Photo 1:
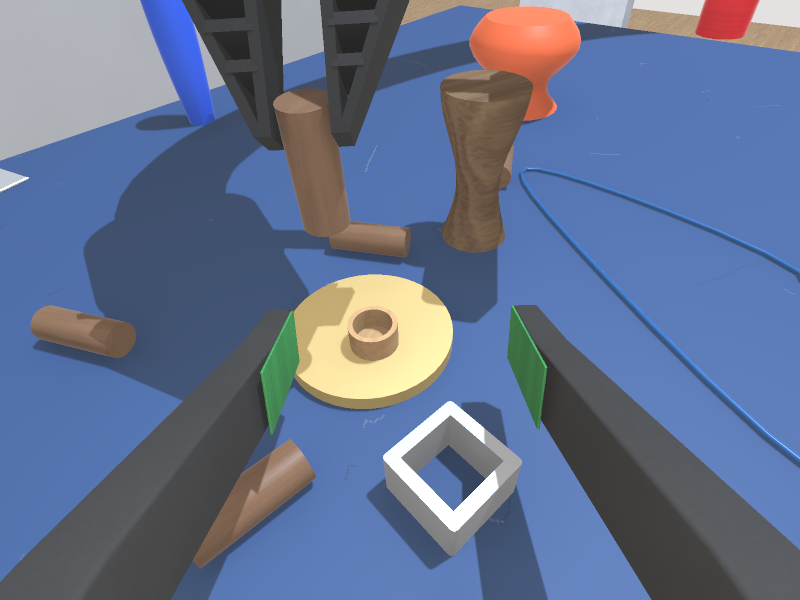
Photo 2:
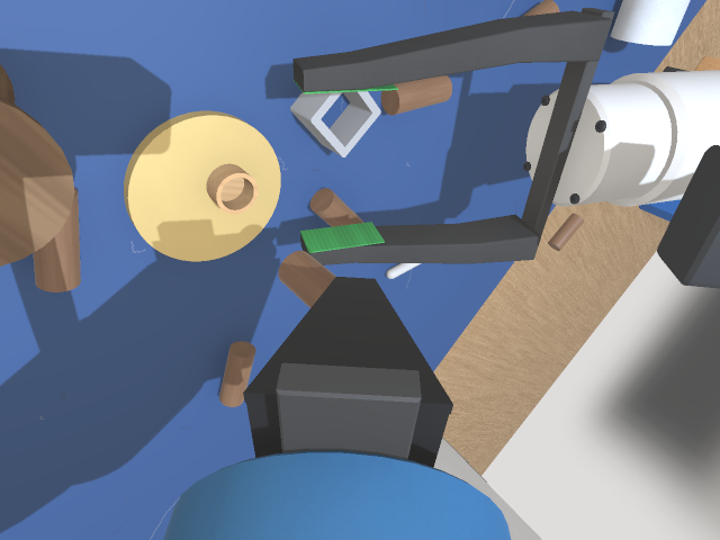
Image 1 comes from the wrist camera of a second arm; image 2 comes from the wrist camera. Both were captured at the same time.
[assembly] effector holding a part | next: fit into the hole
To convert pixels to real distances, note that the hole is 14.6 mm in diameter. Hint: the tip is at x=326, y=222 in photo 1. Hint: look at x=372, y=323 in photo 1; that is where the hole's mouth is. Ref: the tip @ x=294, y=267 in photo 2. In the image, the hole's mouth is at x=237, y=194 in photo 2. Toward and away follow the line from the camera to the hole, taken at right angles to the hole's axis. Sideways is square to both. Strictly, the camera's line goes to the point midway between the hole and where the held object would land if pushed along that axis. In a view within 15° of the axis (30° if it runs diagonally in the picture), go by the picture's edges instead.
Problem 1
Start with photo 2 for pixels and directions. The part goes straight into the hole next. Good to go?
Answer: No. Swing the part's tail end 2.4° toward the bottom of the picture and 2.6° to the near side, pivoting on its tip. Shift the part 6 mm toward the top of the picture and 9 mm to the near side. Then slide it straight in.
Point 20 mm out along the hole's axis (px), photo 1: x=367, y=281
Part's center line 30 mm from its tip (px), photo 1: x=307, y=126
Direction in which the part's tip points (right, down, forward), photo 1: [0.05, 0.69, 0.73]
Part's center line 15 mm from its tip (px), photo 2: x=319, y=288
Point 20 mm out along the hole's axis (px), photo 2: x=260, y=214
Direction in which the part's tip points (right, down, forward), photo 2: [-0.65, -0.49, 0.58]
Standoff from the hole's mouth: 45 mm
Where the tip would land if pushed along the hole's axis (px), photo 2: x=241, y=215
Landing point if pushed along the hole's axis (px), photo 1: x=344, y=324
